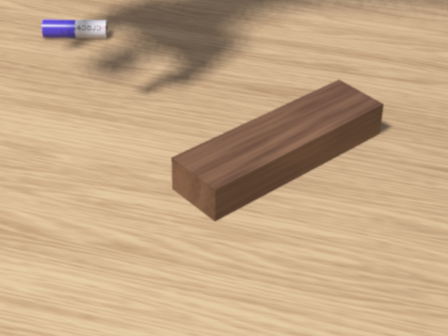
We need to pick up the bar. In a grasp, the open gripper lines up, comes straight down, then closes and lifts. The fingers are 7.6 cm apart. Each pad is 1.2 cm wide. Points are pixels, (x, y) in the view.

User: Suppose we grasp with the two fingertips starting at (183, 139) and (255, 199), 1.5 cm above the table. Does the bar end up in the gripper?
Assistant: Yes
